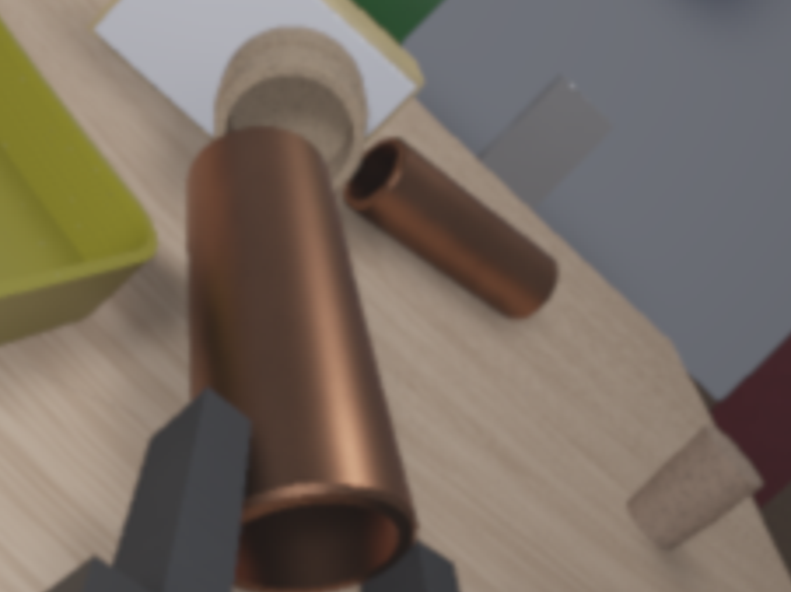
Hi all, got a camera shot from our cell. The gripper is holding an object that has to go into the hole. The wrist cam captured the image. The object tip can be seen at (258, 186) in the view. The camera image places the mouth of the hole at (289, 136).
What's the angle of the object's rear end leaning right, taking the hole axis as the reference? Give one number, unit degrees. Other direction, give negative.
9
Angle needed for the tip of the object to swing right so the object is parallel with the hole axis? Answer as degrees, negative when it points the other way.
9
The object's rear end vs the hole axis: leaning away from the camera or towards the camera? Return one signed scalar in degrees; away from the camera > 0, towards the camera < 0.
12
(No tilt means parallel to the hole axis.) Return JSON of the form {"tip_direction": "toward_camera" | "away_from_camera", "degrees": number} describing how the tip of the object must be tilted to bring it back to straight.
{"tip_direction": "away_from_camera", "degrees": 12}
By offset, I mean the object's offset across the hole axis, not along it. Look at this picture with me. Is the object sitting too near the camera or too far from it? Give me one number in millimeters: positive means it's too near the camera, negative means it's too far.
+1.7 mm
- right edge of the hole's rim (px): (353, 142)
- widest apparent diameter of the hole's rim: 129 px
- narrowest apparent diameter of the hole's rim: 119 px
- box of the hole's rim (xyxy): [225, 74, 353, 194]
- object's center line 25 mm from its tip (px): (266, 251)
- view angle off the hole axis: 20°
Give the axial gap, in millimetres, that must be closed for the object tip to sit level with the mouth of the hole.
Can't tell exactly at this size: about 20 to 48 mm. A closer look would settle it.
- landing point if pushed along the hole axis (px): (266, 128)
